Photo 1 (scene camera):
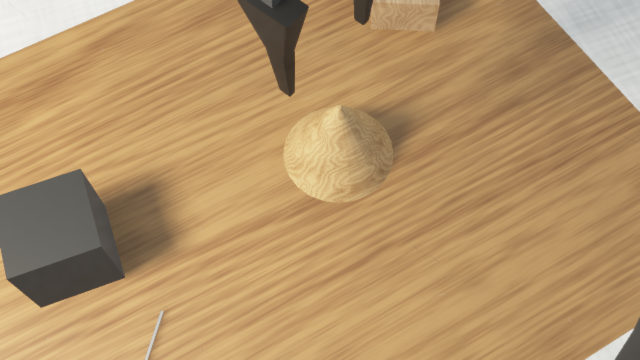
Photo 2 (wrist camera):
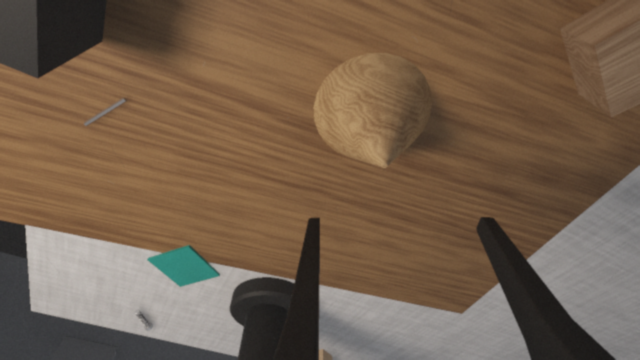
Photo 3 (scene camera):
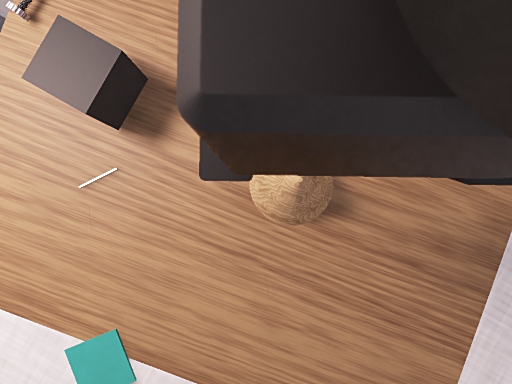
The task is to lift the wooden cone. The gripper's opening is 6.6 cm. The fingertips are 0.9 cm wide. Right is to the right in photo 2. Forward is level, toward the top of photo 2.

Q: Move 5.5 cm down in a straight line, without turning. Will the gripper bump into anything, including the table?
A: No.
